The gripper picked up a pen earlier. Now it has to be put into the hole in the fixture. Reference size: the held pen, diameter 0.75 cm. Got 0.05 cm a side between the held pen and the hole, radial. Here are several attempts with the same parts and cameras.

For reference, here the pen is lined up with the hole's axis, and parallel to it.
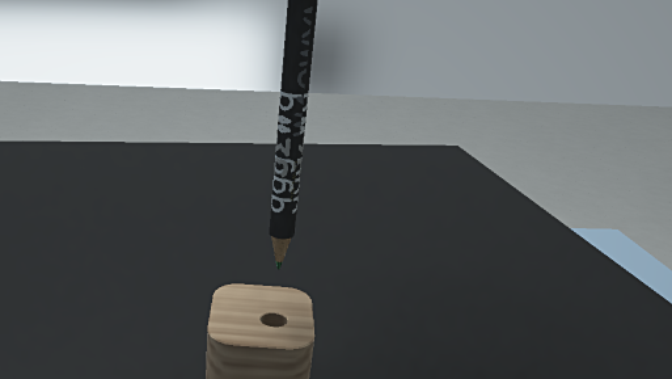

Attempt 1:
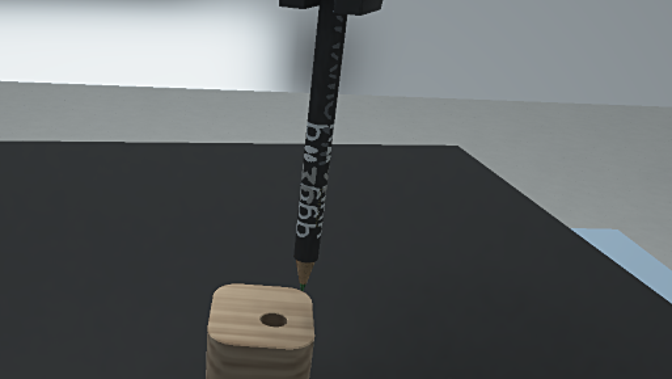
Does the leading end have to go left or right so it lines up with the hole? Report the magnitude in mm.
8 mm left

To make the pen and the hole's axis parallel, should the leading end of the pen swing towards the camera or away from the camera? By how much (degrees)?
0 degrees

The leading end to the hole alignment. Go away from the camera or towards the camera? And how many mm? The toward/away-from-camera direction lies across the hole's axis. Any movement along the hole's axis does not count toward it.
3 mm towards

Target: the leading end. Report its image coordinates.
(302, 290)

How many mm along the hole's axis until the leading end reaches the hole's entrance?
10 mm

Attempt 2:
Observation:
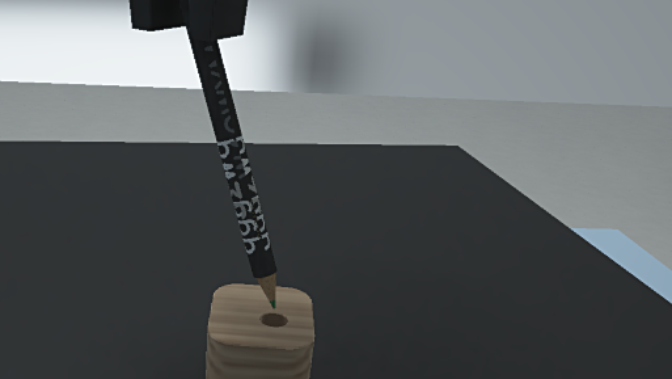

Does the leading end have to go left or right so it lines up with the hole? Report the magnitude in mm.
0 mm

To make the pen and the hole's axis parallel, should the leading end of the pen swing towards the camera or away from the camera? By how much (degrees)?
9 degrees away

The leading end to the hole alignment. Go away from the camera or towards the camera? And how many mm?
3 mm away

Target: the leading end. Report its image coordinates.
(274, 308)

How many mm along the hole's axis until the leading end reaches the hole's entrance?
6 mm

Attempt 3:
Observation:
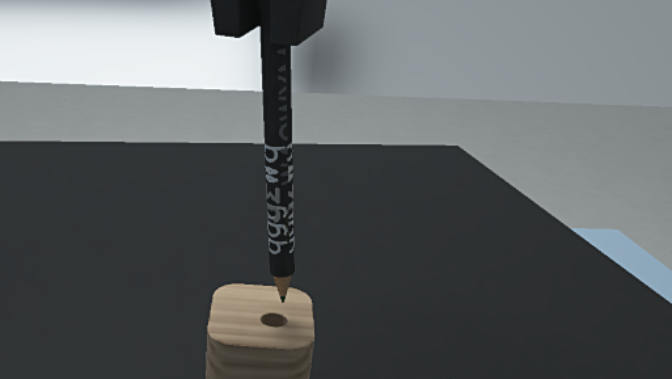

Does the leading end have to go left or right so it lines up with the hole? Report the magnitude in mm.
2 mm left

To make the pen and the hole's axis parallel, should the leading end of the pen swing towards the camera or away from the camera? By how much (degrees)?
7 degrees towards

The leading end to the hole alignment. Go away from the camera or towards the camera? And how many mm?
1 mm towards

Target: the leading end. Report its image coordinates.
(283, 302)

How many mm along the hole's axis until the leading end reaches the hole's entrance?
6 mm

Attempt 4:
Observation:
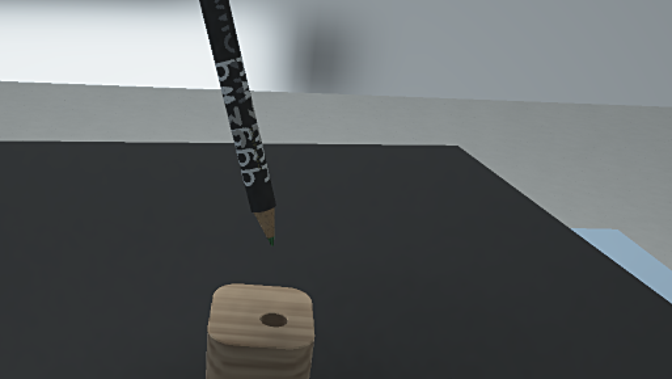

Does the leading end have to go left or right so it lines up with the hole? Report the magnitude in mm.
2 mm right

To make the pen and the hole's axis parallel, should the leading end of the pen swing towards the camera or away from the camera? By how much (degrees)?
6 degrees away

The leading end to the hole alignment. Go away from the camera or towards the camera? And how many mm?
4 mm away

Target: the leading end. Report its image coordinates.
(272, 245)

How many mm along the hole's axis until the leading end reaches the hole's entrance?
27 mm

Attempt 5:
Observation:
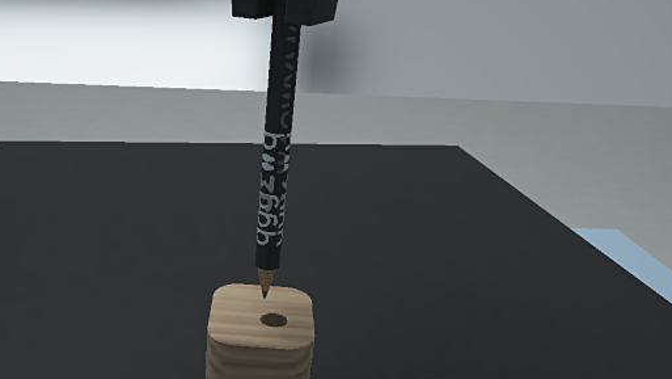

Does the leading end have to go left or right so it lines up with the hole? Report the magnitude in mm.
4 mm right

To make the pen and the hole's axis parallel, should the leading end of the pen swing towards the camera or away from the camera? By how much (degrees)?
0 degrees

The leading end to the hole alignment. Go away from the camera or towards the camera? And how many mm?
2 mm towards

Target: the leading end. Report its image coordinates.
(264, 297)

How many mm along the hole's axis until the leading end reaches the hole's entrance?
7 mm

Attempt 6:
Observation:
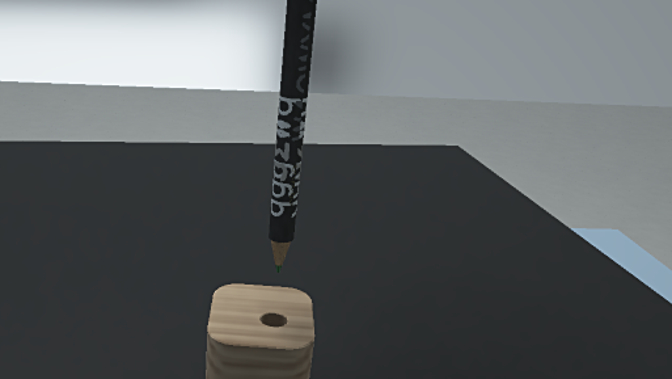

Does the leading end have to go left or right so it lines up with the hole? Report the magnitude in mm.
0 mm

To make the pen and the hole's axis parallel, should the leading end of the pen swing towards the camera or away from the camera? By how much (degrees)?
0 degrees

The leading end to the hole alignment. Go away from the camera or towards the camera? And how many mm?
0 mm

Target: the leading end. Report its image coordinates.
(278, 272)

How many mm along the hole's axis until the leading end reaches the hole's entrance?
17 mm

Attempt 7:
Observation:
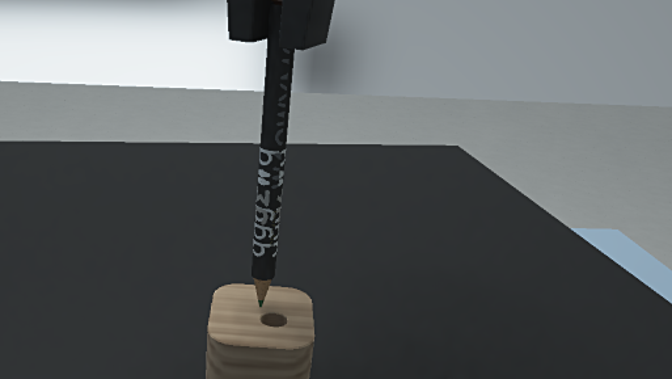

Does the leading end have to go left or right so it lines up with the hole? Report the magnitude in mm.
5 mm right

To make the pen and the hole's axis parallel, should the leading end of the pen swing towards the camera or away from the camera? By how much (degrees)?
0 degrees

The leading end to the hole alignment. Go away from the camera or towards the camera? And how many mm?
7 mm towards

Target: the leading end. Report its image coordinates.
(260, 306)

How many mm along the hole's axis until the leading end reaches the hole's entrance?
0 mm
